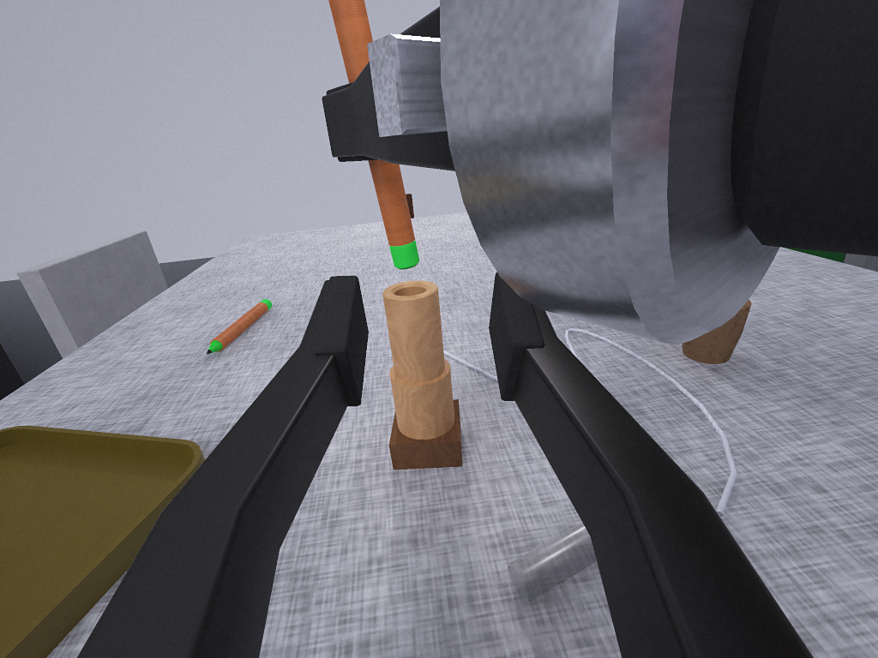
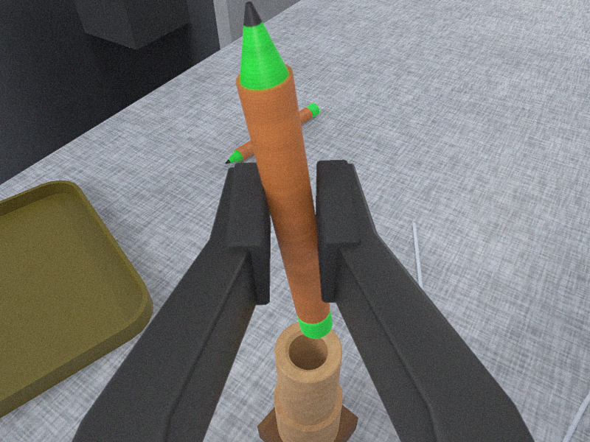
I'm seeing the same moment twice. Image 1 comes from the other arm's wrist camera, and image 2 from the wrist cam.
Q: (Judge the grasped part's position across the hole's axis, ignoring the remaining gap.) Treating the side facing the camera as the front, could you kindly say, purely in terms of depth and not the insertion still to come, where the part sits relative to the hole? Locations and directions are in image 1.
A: Behind it
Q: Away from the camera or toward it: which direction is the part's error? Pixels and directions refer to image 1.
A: Away from the camera.
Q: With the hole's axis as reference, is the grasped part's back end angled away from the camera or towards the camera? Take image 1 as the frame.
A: towards
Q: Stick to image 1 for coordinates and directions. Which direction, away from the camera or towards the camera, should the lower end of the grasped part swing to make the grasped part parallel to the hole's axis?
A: towards
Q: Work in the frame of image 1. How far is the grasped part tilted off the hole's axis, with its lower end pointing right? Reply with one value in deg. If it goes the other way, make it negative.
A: +6
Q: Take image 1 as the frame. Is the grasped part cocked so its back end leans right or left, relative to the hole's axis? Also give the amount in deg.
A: 6° left
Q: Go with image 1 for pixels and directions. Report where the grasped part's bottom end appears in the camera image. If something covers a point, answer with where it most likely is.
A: [407, 265]
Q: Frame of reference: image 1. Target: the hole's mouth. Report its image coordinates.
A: [410, 289]
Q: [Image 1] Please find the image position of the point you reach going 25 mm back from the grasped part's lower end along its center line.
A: [391, 196]
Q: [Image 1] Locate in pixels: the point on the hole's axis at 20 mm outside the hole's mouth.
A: [403, 234]
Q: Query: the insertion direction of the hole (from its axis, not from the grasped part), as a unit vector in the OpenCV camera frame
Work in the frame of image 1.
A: [0.09, 0.90, 0.42]
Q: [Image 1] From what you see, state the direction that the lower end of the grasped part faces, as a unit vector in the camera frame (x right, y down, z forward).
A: [0.18, 0.85, 0.49]
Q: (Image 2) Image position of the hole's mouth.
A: [308, 349]
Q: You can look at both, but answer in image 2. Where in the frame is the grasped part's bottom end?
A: [316, 325]
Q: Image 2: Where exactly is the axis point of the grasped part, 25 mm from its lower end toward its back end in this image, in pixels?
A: [305, 274]
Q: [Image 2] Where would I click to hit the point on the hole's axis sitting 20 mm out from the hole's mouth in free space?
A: [308, 313]
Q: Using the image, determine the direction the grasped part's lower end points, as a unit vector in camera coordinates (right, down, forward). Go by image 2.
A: [0.14, 0.68, 0.72]
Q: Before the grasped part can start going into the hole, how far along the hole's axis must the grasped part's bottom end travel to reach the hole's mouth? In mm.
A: 7.8 mm
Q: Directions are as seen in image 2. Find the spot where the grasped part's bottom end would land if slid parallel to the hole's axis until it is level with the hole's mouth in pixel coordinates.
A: [316, 338]
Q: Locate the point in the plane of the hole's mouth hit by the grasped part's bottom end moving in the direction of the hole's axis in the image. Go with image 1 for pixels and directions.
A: [409, 285]
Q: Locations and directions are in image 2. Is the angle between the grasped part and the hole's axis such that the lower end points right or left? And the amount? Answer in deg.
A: 7° right
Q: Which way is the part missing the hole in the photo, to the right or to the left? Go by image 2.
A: It's missing it to the right.
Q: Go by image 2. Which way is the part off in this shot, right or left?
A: It's off to the right.
